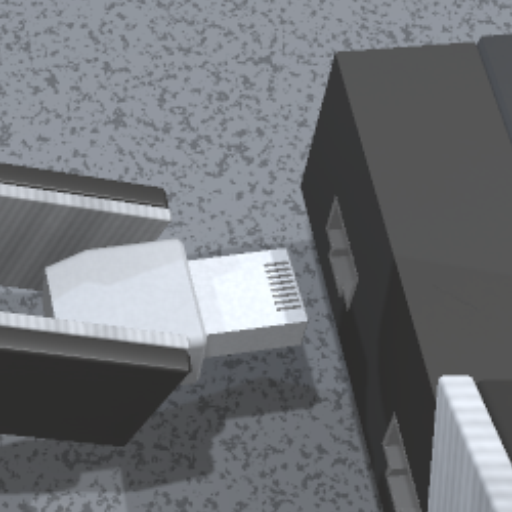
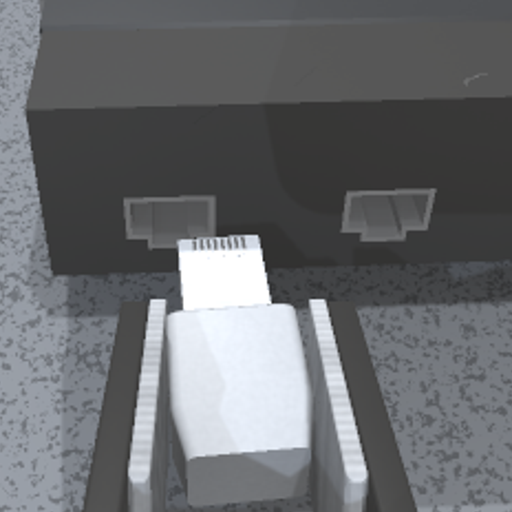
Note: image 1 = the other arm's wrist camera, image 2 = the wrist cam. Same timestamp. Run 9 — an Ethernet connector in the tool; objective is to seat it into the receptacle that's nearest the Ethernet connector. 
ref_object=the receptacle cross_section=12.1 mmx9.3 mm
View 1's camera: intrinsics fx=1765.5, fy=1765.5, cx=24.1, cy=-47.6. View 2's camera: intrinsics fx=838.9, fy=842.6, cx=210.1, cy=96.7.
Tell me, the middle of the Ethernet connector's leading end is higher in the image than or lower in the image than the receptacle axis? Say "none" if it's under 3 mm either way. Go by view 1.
lower
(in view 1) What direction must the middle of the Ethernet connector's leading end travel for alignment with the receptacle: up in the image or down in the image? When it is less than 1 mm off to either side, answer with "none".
up
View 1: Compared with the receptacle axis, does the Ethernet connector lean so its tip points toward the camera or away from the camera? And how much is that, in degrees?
away, 1.4°
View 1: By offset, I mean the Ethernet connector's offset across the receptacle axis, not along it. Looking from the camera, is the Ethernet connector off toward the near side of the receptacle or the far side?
Near side
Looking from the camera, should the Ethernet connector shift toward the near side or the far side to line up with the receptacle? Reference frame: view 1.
Far side
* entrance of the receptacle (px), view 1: [341, 252]
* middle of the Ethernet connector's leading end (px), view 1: [294, 295]
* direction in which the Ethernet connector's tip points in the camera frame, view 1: [0.99, -0.10, 0.13]
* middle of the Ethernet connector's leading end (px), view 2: [217, 252]
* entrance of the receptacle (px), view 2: [170, 218]
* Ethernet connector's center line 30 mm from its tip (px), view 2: [243, 441]
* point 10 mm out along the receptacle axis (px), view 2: [170, 267]
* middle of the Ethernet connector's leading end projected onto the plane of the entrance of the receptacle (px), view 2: [214, 210]
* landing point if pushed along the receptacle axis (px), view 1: [354, 290]
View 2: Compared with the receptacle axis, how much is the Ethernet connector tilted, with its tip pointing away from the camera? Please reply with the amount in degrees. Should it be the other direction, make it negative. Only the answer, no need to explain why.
-0.1
